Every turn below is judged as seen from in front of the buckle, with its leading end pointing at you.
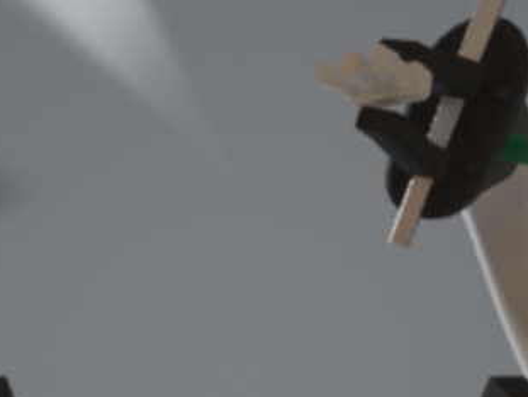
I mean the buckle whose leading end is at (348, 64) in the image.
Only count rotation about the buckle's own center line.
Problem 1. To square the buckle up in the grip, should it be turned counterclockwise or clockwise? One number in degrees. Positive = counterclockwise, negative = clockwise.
-16
